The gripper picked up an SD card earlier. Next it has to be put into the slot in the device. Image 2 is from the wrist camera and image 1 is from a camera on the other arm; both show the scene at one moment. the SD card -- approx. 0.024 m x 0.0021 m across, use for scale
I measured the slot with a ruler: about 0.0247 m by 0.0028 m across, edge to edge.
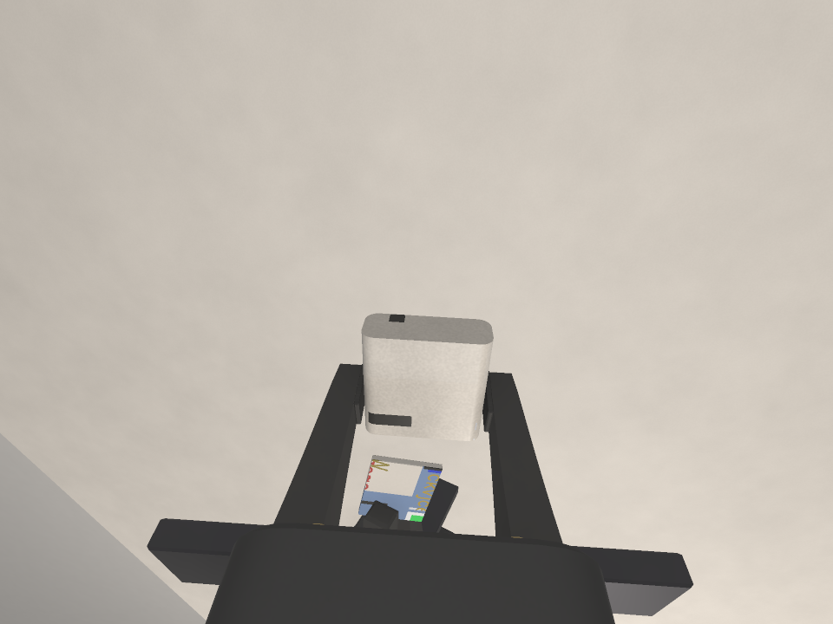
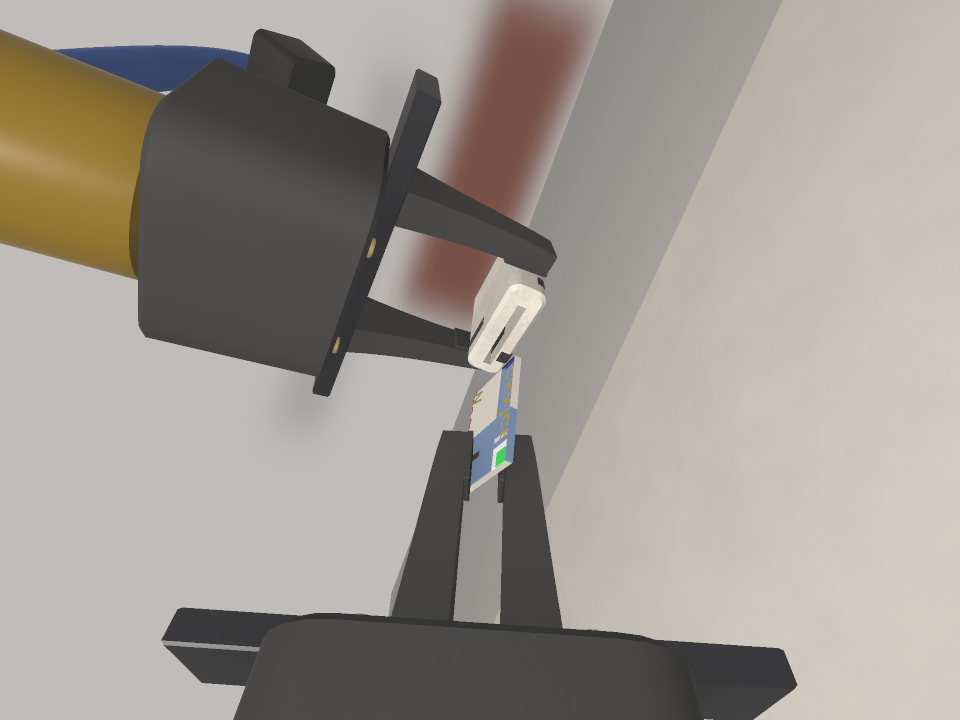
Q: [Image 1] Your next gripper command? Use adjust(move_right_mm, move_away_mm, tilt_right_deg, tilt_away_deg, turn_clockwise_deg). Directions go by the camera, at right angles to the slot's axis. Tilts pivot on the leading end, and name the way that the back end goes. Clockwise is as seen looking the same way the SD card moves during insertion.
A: adjust(3.1, 0.4, 11, -1, -5)
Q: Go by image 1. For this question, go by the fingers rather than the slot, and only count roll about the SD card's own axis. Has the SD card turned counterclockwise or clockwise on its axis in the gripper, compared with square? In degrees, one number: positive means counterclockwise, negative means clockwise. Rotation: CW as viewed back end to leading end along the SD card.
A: -27
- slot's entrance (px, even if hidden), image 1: [419, 425]
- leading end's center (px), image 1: [407, 461]
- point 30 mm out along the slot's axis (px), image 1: [416, 486]
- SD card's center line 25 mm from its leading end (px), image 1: [393, 505]
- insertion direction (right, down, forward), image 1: [0.03, -0.86, -0.51]
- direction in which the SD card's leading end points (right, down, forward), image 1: [0.22, -0.82, -0.52]
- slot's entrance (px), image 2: [503, 336]
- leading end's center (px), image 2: [496, 378]
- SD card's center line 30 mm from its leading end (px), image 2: [484, 472]
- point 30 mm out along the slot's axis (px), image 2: [501, 404]
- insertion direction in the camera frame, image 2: [0.05, -0.64, 0.77]
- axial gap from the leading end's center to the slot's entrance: 16.8 mm
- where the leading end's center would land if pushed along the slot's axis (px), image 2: [497, 342]
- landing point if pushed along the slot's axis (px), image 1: [409, 425]
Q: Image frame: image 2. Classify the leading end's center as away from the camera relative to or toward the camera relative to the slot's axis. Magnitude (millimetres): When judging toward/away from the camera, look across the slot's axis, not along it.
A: away, 2.6 mm
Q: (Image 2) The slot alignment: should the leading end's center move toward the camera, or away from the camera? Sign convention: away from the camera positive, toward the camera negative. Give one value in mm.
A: -2.6
